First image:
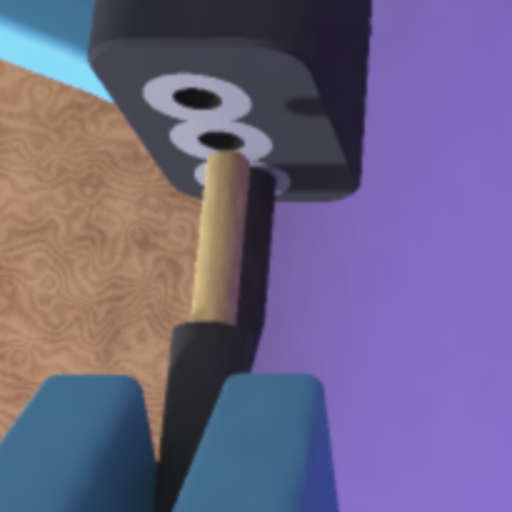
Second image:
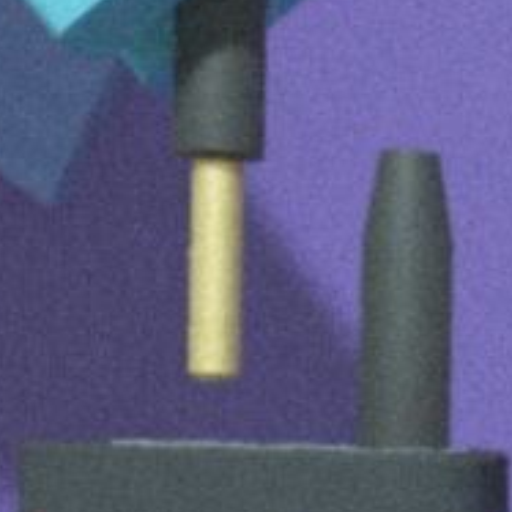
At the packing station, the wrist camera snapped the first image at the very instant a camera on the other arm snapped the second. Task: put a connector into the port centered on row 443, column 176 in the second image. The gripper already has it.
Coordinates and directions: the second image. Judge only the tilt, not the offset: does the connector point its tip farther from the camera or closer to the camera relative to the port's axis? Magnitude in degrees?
0°

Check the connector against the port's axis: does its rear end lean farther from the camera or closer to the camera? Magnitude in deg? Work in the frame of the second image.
0°

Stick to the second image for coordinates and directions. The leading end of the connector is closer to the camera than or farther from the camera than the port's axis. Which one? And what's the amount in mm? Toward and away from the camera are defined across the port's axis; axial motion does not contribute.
Farther, 2 mm
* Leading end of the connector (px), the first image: (229, 155)
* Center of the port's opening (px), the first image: (197, 98)
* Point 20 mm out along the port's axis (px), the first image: (176, 294)
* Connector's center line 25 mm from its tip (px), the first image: (204, 407)
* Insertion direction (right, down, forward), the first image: [0.00, -0.94, 0.35]
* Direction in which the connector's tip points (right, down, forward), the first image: [0.00, -0.94, 0.34]
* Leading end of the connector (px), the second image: (214, 380)
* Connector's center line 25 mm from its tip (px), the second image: (220, 68)
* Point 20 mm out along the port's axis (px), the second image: (179, 189)
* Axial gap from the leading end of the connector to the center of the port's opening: 5 mm
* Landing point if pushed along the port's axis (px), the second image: (213, 443)
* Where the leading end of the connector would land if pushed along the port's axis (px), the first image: (234, 107)

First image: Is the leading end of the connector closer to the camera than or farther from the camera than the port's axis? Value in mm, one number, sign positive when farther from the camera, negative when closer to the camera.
1

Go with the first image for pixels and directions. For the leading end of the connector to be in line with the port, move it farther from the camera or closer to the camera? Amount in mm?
Closer, 1 mm
